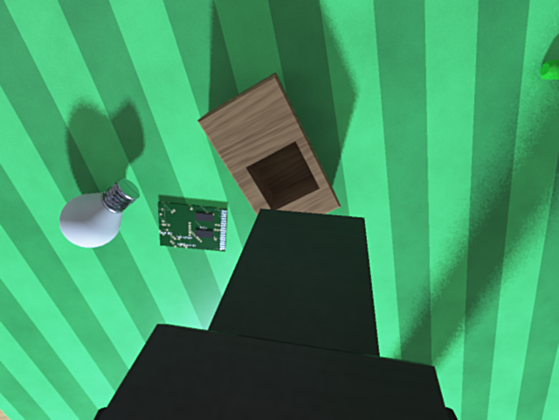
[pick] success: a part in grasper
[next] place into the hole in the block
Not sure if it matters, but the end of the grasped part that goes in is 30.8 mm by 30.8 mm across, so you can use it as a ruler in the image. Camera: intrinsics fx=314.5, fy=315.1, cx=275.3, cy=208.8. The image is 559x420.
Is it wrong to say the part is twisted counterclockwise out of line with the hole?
Yes
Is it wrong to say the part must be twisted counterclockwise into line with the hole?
No
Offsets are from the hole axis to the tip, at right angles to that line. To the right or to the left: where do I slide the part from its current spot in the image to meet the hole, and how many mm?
To the left, 7.1 mm
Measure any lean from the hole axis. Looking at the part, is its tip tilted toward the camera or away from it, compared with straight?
toward
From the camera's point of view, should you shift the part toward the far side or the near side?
The far side
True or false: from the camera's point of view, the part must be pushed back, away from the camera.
True
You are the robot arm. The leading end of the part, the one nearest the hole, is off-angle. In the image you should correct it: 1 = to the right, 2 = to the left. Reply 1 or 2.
2
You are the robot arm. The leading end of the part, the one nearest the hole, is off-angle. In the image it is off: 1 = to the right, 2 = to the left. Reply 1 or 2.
1
